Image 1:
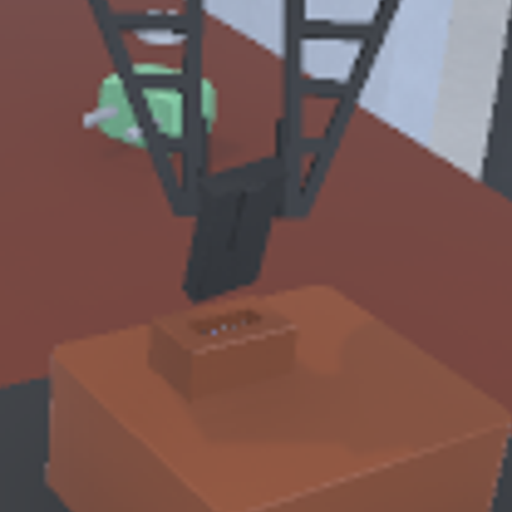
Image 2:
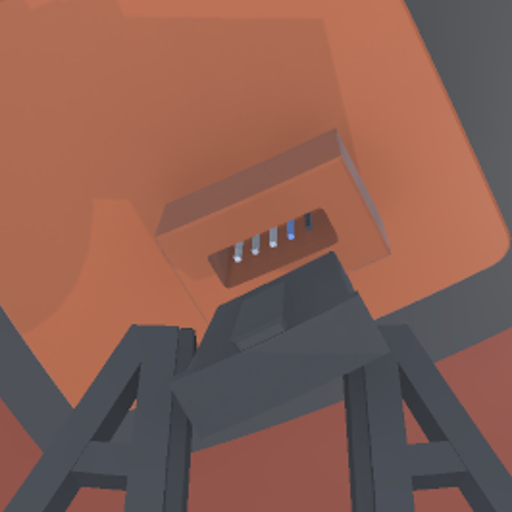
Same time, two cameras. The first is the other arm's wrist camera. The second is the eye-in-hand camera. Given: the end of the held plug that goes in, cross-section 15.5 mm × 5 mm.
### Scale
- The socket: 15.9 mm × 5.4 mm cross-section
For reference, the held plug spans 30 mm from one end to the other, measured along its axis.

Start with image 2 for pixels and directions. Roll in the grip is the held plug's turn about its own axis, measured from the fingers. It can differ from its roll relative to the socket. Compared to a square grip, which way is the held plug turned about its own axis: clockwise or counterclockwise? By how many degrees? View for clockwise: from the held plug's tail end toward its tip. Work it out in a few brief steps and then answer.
Across its tip, its midline runs from (225, 324) to (343, 267)
Square in the fingers, that would run from (217, 296) to (350, 296)
So it's rolled about 27° counterclockwise
=> counterclockwise, 27°
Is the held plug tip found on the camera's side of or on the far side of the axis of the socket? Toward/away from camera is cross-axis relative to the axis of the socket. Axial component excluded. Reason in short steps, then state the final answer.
Image 2: tip at (284, 297), socket at (272, 249)
Image 1: tip at (220, 285), socket at (225, 321)
Let g be the gap along the axis, d the offset away from image 2's camera, and s the offset to the right in image 2
s ≈ 1.4 mm
In image 2 it looks 5.7 mm out along the axis: 0.46 g + 0.89 d - 0.01 s = 5.7
In image 1 it looks 7.1 mm out along the axis: 0.88 g + 0.46 d - 0.09 s = 7.1
Solving: g = 6.7 mm, d = 3.0 mm
=> far side
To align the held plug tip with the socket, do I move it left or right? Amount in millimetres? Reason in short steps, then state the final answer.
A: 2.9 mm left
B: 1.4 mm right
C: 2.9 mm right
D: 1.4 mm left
Tip at (284, 297), socket at (272, 249)
Gap along the axis ≈ 6.6 mm
Pushed straight in, it lands at (283, 270)
Its miss has a component of 11.1 px right
Scale that way ≈ 8.07 px/mm
Offset = 11.1 / 8.07 = 1.4 mm
=> D
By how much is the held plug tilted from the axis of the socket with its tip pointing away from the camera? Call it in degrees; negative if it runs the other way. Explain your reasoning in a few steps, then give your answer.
If it were straight, the held plug would be seen about 31° from end-on
It's seen about 12° from end-on
Its tail end leans 31 - 12 = 19° towards the camera, so its tip points away from the camera
=> 19
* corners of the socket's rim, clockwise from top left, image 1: (185, 323), (249, 308), (265, 319), (200, 335)
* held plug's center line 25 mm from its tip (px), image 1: (240, 193)
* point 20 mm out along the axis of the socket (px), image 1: (235, 231)
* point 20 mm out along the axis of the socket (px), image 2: (270, 338)
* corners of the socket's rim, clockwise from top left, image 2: (205, 256), (322, 206), (340, 241), (226, 289)
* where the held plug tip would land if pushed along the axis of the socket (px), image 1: (216, 314)
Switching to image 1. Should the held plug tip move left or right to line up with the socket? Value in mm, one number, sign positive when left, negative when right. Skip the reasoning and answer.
-1.9
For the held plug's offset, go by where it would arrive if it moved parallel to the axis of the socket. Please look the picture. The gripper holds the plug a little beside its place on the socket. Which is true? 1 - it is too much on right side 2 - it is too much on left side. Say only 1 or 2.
2
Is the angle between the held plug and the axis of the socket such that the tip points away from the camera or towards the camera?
away
